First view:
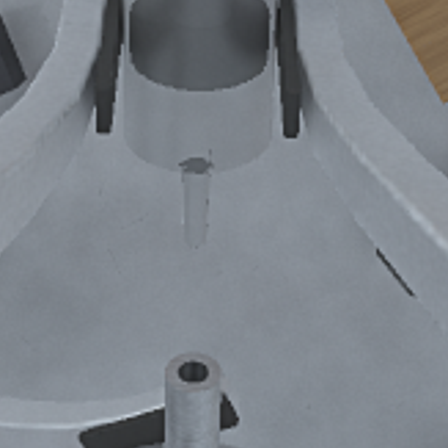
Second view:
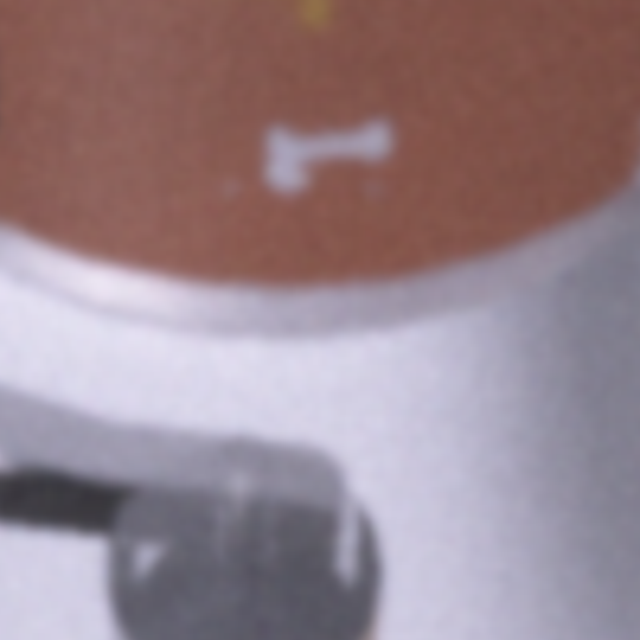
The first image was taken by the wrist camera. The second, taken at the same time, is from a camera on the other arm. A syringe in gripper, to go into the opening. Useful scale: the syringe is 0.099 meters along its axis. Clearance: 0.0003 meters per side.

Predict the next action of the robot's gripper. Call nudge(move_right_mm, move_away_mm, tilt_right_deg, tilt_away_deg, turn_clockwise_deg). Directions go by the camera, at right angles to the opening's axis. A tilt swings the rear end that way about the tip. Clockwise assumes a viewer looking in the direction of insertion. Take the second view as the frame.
nudge(0.7, 0.1, 0, 0, 0)
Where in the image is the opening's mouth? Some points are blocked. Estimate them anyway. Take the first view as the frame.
(193, 372)
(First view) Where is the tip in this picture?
(195, 239)
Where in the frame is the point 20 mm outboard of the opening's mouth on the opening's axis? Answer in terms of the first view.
(195, 259)
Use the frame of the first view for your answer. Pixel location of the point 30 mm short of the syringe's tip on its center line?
(199, 46)
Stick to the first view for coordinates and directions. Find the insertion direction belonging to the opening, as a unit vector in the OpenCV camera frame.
[-0.02, 0.90, 0.43]
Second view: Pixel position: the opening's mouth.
(261, 273)
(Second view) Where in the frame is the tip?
(246, 453)
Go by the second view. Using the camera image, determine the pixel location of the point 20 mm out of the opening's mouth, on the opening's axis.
(257, 426)
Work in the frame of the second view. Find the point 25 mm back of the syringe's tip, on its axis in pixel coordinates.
(242, 613)
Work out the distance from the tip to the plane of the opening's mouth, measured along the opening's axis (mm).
23.8 mm
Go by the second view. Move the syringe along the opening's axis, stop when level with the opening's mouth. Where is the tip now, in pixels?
(250, 273)
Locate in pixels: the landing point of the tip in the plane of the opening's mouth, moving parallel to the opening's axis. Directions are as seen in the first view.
(192, 375)
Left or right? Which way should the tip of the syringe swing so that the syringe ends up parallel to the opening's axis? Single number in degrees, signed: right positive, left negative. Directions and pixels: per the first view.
0
